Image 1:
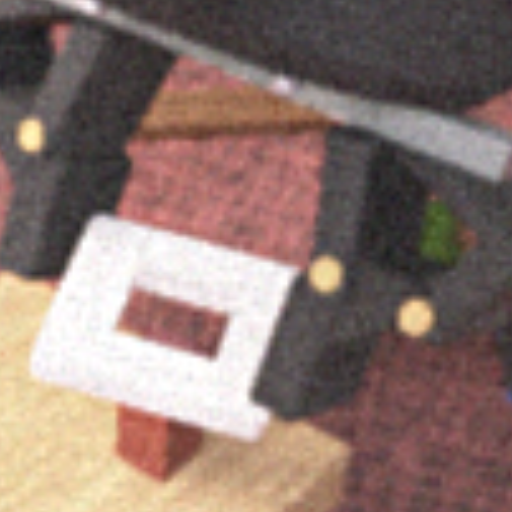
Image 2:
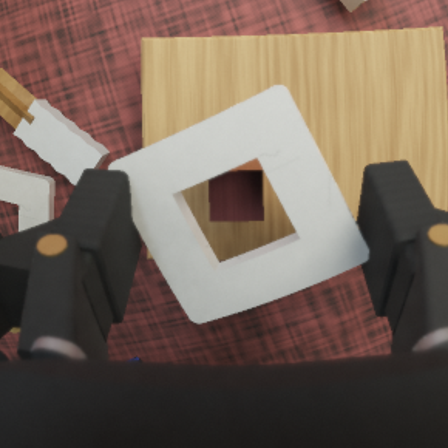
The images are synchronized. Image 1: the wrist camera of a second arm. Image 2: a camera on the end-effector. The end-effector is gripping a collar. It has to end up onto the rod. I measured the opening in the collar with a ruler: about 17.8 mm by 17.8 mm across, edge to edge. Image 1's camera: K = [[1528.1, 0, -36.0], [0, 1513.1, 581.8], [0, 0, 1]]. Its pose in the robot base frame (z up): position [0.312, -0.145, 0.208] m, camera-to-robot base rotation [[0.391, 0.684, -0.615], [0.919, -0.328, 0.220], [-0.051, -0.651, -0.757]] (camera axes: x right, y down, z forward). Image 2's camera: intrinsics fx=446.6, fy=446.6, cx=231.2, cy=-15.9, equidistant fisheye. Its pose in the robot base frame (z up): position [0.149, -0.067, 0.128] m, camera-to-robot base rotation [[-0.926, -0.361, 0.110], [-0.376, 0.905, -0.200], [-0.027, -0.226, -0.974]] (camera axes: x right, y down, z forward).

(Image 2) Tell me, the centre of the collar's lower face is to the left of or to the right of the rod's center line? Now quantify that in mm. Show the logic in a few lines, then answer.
Leading end at (239, 210), rod at (236, 196)
Gap along the axis ≈ 3.1 mm
Pushed straight on, it lands at (239, 206)
Its miss has a component of 3.2 px to the right
Scale that way ≈ 5.03 px/mm
Offset = 3.2 / 5.03 = 0.6 mm
Answer: right, 0.6 mm
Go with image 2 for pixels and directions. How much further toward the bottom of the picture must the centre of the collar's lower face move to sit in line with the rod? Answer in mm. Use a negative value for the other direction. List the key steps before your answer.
Leading end at (239, 210), rod at (236, 196)
Gap along the axis ≈ 3.1 mm
Pushed straight on, it lands at (239, 206)
Its miss has a component of 10.0 px toward the bottom of the picture
Scale that way ≈ 4.67 px/mm
Offset = 10.0 / 4.67 = 2.1 mm
Answer: -2.1
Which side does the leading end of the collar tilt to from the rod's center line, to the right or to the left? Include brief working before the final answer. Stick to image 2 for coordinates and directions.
Leading end at (239, 210)
10 mm back along its center line: (230, 228)
If it were straight, that would be at (238, 225)
The difference has a component of 8.0 px to the left
At about 5.84 px/mm, that's 8.0 / 5.84 = 1.4 mm
Its back end leans asin(1.4 / 10) = 8° that way, so its leading end points to the right
Answer: right
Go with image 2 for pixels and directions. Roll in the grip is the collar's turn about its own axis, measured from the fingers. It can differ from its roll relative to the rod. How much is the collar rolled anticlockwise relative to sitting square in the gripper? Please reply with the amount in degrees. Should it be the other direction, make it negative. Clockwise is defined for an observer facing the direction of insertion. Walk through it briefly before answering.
Across its leading end, its midline runs from (194, 124) to (281, 286)
Square in the fingers, that would run from (236, 115) to (241, 293)
So it's rolled about 25° anticlockwise
Answer: 25
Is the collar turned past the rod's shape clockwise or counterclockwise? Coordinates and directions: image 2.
counterclockwise
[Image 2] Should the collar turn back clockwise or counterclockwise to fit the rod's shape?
clockwise
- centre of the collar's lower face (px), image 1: (170, 333)
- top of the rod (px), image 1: (164, 355)
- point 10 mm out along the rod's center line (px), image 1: (167, 308)
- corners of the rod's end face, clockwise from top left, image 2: (207, 170), (263, 169), (264, 220), (209, 221)
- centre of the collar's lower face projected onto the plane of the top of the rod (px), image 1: (169, 347)
